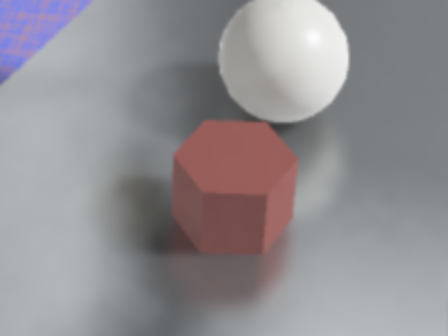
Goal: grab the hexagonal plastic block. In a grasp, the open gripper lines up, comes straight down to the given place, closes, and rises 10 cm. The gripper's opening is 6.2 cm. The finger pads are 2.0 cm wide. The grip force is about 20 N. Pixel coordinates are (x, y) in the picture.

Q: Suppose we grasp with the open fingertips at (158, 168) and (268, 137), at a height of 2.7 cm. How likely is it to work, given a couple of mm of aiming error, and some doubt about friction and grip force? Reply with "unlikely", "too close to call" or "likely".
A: likely
